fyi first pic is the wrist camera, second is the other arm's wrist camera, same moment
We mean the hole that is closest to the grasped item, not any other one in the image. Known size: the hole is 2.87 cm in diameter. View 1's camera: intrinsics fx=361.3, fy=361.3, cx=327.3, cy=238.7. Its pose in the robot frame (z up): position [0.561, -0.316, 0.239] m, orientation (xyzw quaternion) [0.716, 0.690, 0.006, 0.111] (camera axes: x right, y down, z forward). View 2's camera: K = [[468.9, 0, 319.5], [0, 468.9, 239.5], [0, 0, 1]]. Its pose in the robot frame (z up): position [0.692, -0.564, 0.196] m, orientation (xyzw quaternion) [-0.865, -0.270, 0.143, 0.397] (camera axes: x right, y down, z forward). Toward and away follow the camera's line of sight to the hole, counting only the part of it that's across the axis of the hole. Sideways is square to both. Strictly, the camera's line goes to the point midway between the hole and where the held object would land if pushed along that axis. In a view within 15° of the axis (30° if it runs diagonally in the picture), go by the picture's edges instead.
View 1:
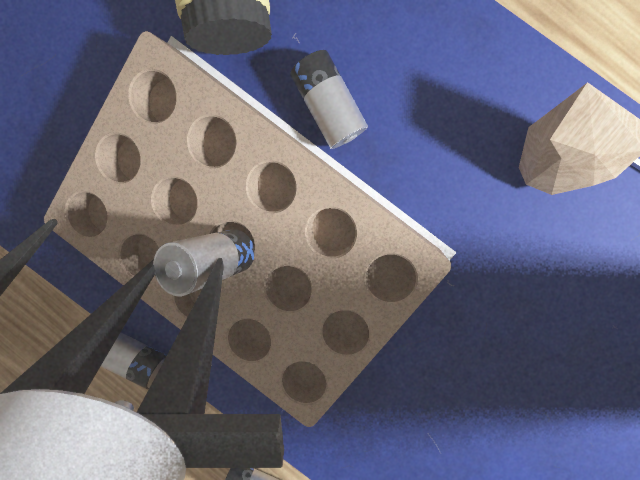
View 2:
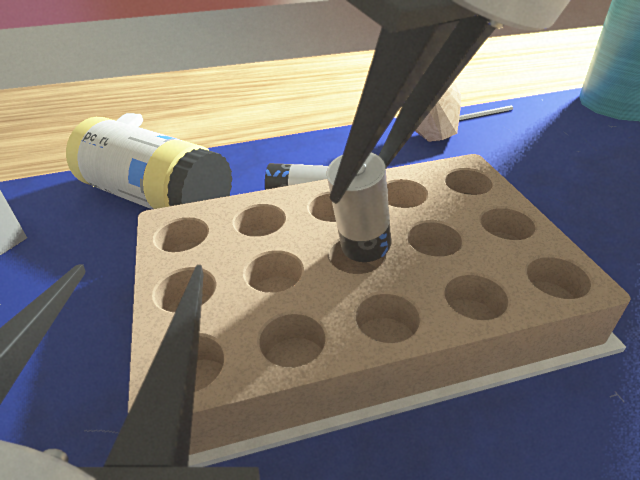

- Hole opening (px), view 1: (230, 245)
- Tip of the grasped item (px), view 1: (235, 250)
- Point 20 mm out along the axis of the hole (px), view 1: (216, 252)
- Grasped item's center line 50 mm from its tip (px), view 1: (174, 269)
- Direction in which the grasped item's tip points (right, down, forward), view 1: [0.34, -0.15, 0.93]
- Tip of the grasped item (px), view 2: (366, 242)
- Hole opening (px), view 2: (356, 253)
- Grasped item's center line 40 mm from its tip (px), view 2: (358, 186)
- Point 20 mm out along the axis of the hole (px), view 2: (357, 223)
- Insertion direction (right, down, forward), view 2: [0.03, 0.76, 0.64]
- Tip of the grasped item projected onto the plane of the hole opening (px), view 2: (365, 249)
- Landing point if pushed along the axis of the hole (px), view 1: (239, 249)
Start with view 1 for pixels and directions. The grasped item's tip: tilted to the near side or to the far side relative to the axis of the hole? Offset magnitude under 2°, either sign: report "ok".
Near side
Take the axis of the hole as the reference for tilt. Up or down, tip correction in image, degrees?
Up 5.6°
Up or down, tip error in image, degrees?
Down 5.6°
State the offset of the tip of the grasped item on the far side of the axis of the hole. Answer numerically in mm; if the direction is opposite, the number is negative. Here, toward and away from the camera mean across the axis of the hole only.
-3.6
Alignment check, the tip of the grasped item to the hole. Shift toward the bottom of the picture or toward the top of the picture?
Up
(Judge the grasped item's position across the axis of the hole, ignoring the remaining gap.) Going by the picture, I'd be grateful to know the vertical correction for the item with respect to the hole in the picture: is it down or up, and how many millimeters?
Up, 4.2 mm
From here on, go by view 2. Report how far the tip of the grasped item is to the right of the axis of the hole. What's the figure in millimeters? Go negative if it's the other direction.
4.7
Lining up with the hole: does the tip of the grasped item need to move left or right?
Left
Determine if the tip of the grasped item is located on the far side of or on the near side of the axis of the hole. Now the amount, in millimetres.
Far side, 3.0 mm
